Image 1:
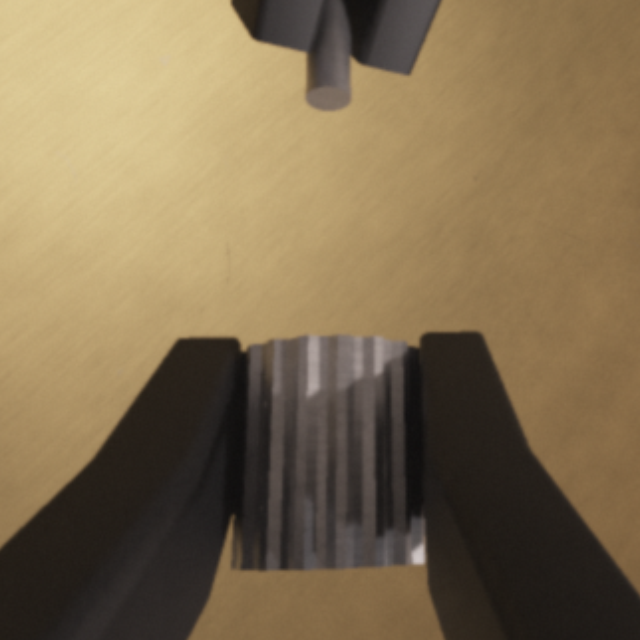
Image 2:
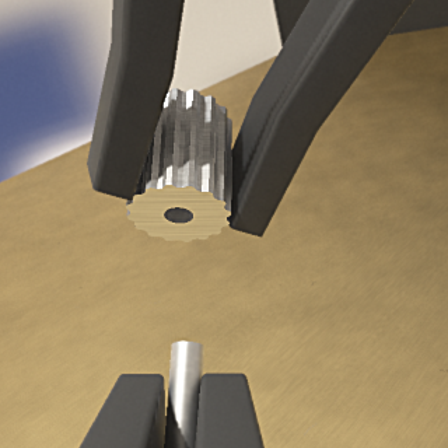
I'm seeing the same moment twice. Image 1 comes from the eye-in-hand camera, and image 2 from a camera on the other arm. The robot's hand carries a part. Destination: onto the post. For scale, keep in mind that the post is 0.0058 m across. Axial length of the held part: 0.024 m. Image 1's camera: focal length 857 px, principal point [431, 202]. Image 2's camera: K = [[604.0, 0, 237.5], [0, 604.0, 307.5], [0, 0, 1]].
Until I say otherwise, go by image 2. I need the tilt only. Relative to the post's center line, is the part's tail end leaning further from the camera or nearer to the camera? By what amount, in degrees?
Further, 5°

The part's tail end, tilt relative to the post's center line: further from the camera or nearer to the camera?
Further

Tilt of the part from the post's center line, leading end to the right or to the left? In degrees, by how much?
Right, 1°

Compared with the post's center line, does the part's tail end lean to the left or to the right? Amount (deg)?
Left, 1°

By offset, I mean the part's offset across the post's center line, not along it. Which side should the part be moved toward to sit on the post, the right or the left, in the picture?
right

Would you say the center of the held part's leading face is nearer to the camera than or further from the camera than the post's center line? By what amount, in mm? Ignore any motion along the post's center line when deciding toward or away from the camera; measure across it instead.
Further, 9.1 mm
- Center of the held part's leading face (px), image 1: [331, 353]
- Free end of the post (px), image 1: [328, 99]
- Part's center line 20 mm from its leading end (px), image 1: [329, 529]
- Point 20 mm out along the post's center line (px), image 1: [326, 245]
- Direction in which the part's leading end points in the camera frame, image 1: [-0.03, -0.94, 0.35]
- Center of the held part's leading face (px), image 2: [178, 215]
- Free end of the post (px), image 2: [188, 345]
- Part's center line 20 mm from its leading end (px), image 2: [182, 137]
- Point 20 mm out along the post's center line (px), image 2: [194, 242]
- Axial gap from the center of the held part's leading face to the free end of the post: 30.0 mm
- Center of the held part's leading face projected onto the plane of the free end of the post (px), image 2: [167, 357]
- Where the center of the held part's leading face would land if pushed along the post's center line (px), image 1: [333, 137]

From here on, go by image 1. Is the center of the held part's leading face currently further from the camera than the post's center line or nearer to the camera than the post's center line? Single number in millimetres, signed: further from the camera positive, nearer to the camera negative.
+9.7

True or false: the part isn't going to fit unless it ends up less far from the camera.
True

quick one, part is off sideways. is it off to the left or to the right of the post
to the right
